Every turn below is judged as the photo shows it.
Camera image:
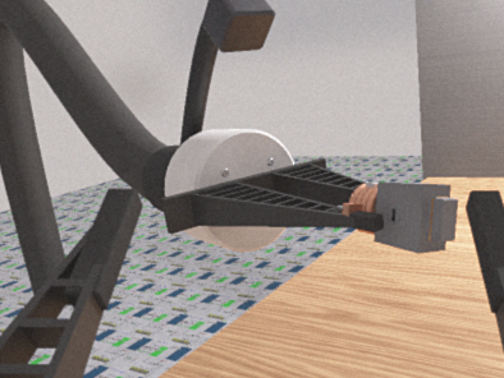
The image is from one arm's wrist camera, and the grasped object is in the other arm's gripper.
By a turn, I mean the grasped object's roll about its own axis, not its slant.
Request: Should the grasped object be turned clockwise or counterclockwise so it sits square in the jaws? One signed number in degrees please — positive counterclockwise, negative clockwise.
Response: 13
